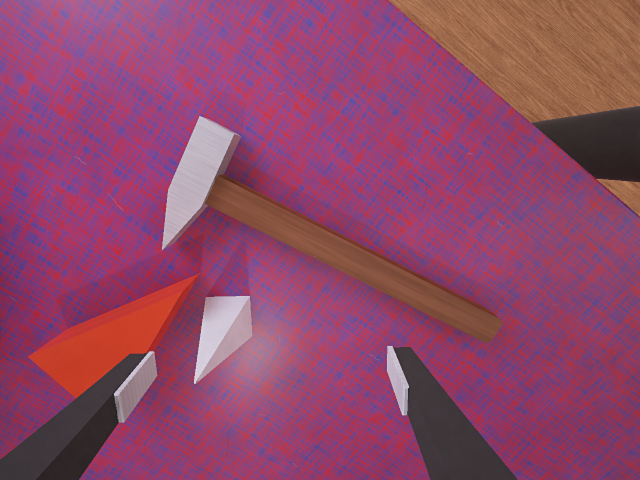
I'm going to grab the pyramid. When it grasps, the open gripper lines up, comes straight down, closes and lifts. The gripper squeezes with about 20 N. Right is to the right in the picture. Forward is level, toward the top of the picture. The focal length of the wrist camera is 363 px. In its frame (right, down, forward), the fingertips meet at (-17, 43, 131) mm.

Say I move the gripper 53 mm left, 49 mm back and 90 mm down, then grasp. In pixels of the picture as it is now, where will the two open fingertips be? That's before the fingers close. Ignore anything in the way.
(139, 353) and (272, 350)

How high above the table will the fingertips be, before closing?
62 mm

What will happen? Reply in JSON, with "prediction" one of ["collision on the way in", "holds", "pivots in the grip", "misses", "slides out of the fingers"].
{"prediction": "holds"}

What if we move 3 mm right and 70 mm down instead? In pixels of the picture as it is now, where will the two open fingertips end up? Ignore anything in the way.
(216, 292) and (367, 288)

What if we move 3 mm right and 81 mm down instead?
(220, 285) and (364, 282)

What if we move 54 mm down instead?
(201, 303) and (365, 300)

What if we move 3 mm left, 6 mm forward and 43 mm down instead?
(187, 301) and (364, 297)

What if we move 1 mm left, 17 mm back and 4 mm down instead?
(162, 396) and (379, 391)

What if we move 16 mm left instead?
(110, 363) and (342, 358)

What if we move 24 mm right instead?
(222, 362) and (451, 357)
